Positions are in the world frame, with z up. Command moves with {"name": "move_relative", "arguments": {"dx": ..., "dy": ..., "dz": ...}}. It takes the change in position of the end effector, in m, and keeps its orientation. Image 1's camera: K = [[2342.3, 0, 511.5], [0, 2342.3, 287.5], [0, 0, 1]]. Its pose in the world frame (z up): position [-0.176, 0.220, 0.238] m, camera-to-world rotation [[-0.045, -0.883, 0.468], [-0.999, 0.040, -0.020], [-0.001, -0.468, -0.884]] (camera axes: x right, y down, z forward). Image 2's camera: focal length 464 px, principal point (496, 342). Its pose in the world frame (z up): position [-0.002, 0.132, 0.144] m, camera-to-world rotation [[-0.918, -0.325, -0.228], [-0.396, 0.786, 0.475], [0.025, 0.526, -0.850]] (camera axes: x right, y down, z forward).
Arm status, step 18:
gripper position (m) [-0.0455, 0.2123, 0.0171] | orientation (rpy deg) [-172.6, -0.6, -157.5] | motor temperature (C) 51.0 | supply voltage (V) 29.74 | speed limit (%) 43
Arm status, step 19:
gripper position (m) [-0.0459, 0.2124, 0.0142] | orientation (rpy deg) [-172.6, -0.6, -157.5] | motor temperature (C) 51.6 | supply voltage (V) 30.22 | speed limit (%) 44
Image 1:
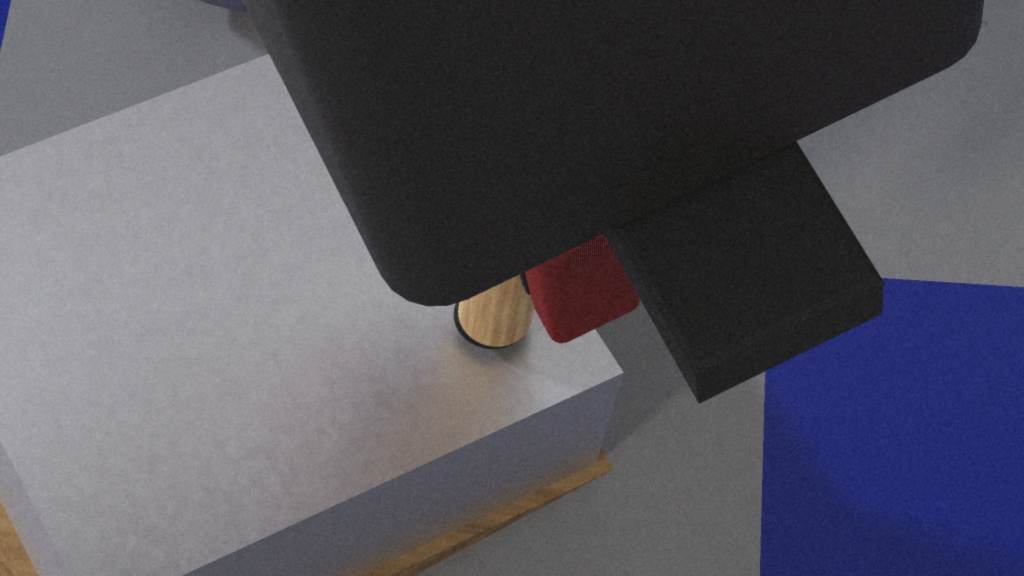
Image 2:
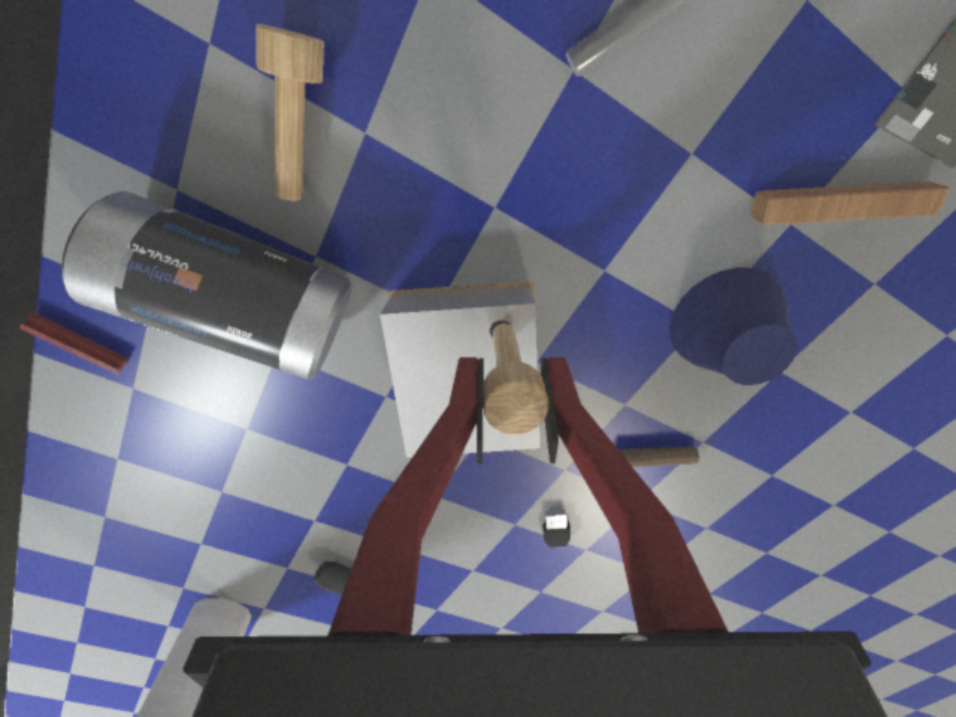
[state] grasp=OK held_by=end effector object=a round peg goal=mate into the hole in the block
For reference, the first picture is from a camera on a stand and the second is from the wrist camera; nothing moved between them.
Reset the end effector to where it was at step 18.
{"name": "move_relative", "arguments": {"dx": 0.0004, "dy": -0.0001, "dz": 0.0029}}

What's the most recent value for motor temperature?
51.6 C

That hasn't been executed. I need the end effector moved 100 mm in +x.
{"name": "move_relative", "arguments": {"dx": 0.1000, "dy": 0.0000, "dz": 0.0000}}

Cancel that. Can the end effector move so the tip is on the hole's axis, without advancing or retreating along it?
{"name": "move_relative", "arguments": {"dx": 0.0011, "dy": 0.0002, "dz": 0.0000}}
